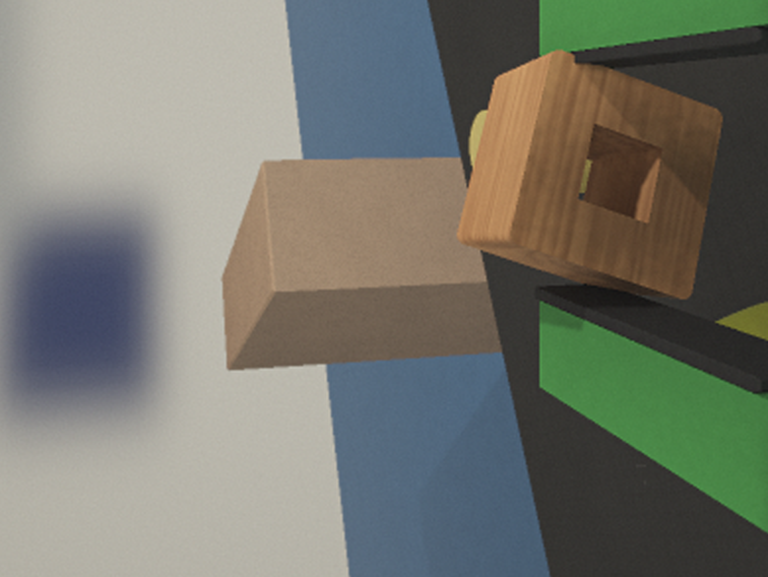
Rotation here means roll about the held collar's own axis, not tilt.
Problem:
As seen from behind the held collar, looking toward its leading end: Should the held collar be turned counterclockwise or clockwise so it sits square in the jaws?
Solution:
Counterclockwise
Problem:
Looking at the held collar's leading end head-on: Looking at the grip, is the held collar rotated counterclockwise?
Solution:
Yes
